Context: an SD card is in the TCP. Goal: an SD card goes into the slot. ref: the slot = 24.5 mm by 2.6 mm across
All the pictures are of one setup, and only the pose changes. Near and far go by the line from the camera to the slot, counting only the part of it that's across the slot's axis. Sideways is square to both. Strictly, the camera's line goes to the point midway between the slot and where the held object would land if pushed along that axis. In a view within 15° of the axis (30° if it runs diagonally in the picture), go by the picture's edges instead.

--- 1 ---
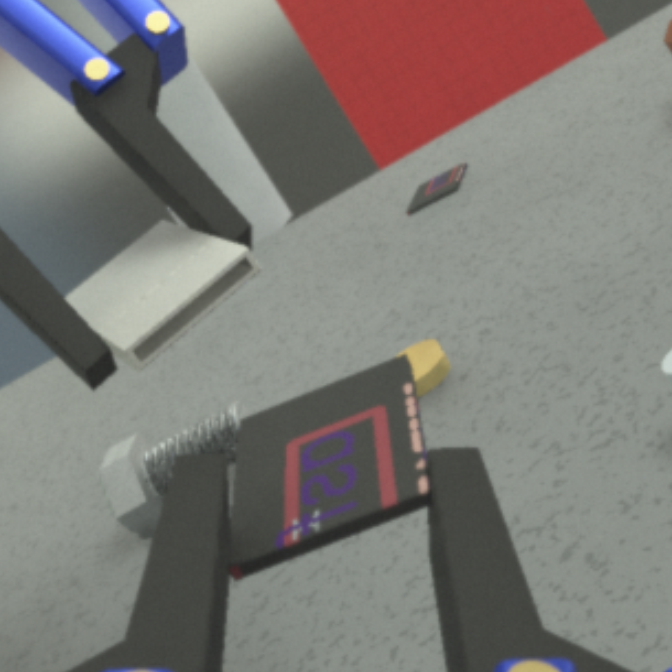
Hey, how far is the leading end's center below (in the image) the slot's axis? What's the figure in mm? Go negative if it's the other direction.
2.4
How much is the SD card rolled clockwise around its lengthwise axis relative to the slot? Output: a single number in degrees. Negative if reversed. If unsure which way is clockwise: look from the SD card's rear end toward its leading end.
8.5
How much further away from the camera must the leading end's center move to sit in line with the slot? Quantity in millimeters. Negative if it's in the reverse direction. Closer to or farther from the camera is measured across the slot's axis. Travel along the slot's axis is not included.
-1.6
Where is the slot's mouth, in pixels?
(194, 308)
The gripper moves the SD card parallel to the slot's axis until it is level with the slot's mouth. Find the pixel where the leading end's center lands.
(195, 325)

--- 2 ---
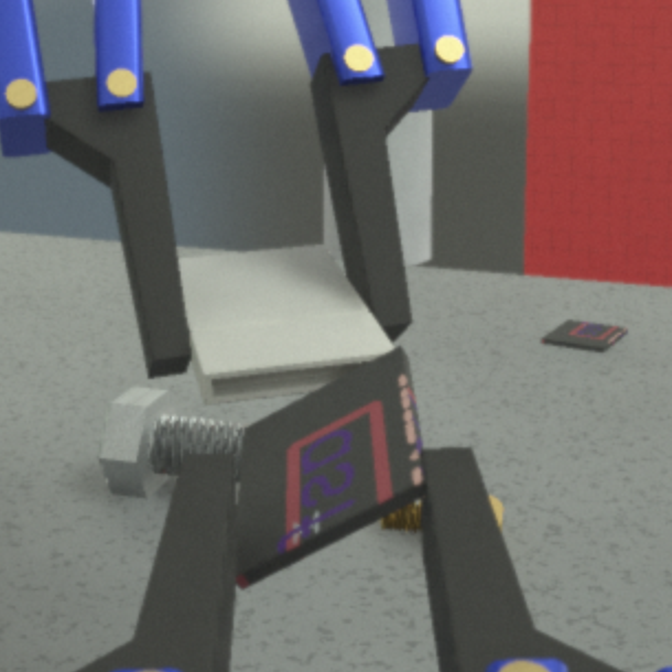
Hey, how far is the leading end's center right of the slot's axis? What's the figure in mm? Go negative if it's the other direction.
2.0
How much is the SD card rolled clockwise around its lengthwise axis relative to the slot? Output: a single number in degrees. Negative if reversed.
-28.9
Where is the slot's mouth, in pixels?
(301, 377)
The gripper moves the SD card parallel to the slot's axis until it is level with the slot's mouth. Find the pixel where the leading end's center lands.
(315, 373)

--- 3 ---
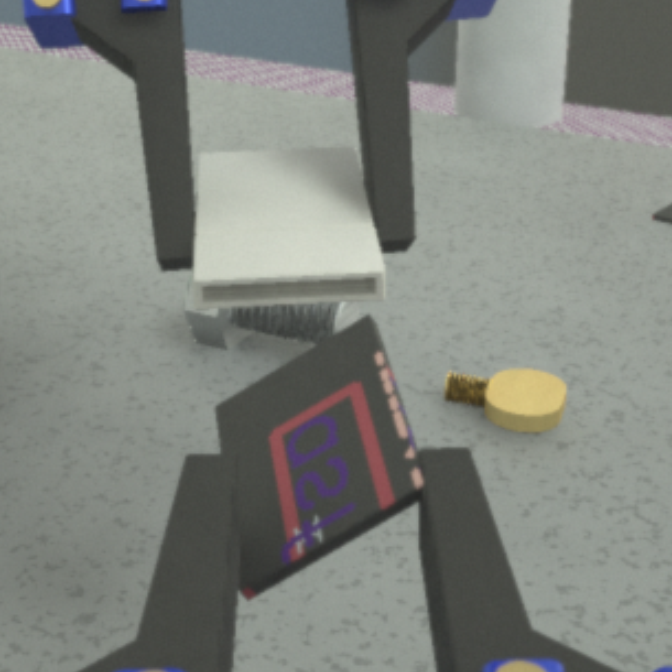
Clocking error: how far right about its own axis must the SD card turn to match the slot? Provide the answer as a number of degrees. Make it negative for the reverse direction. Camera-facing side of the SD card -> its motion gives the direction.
31.1
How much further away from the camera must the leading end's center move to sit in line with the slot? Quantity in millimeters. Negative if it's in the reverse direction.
-3.1
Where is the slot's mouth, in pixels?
(289, 290)
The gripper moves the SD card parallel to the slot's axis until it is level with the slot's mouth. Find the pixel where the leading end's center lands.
(290, 310)

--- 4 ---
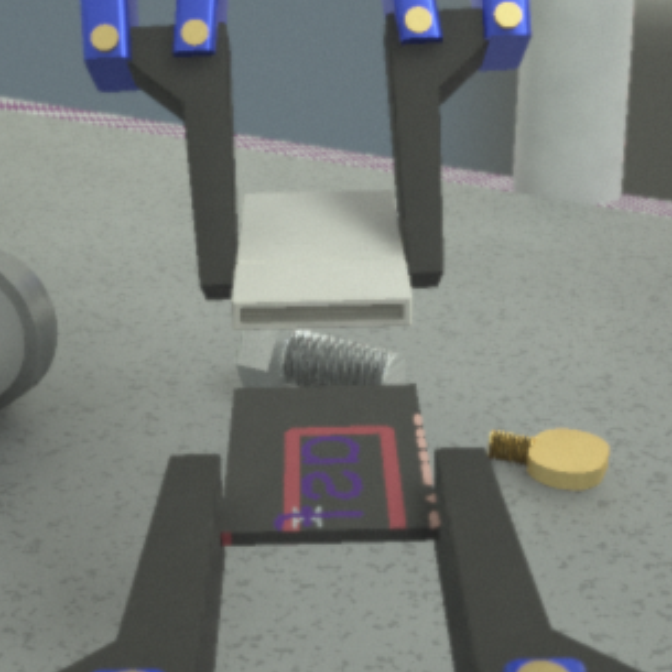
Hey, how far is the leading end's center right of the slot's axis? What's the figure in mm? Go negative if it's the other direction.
0.0
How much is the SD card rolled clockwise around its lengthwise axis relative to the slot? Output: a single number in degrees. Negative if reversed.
0.0
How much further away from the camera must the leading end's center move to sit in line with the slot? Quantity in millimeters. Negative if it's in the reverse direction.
0.0
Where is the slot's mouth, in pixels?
(322, 313)
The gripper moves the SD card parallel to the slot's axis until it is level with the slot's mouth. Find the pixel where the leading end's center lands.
(322, 313)

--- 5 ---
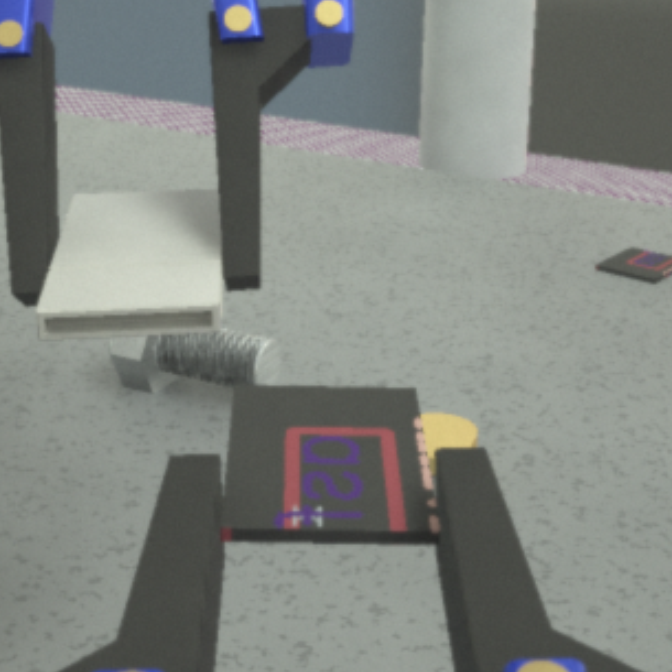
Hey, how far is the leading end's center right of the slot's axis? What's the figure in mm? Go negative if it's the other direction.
27.5
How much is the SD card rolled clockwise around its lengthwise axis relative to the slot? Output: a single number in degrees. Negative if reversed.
2.8
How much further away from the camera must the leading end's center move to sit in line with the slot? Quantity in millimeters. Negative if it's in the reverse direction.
1.7
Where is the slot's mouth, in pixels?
(128, 322)
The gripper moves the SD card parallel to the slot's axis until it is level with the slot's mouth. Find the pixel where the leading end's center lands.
(316, 315)

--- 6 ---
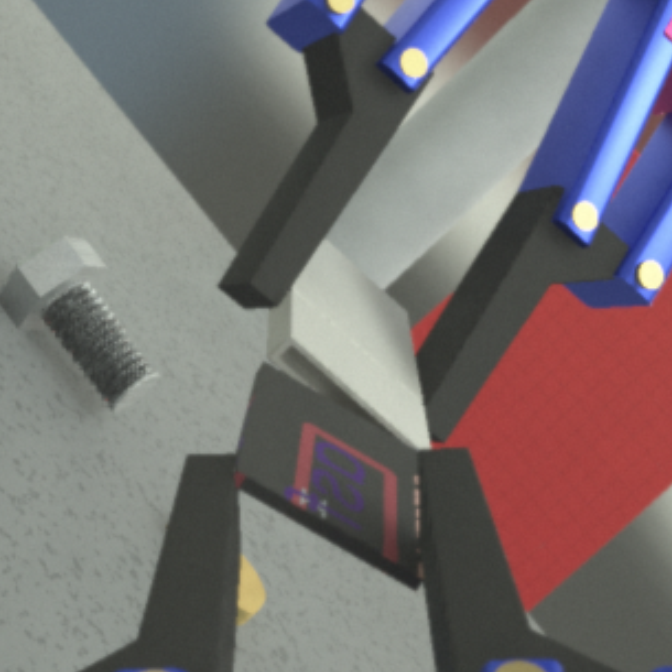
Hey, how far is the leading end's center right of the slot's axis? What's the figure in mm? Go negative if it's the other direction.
-1.7
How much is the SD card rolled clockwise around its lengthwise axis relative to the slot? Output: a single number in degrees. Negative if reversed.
-13.6
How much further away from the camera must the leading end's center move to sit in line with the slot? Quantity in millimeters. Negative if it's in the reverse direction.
1.6
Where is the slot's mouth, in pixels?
(350, 408)
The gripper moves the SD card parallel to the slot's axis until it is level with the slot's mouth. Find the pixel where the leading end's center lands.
(337, 398)

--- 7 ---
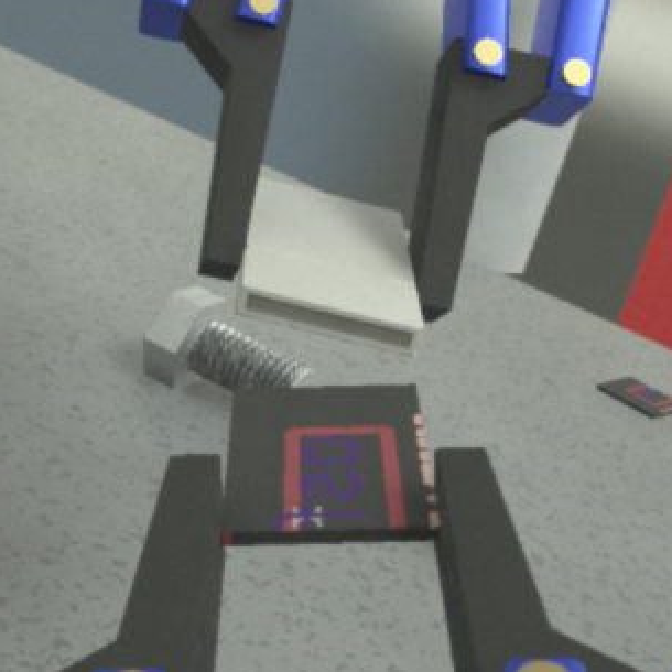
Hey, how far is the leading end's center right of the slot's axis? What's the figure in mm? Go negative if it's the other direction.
-1.0
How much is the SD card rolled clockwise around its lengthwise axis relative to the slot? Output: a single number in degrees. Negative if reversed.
-16.4
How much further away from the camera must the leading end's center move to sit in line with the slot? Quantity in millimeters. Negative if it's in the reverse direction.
-2.7
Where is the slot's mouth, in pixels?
(329, 321)
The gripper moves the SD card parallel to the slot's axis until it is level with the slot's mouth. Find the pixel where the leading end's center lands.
(322, 338)

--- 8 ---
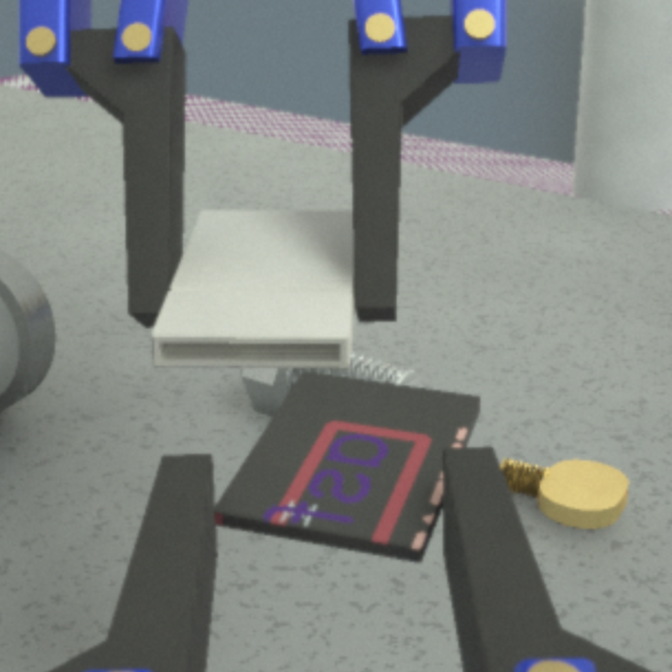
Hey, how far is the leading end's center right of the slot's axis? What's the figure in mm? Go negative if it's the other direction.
19.2
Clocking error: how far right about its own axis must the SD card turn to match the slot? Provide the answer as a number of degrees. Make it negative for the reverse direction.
0.0
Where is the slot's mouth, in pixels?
(249, 352)
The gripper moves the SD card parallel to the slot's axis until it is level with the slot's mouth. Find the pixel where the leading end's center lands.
(391, 368)
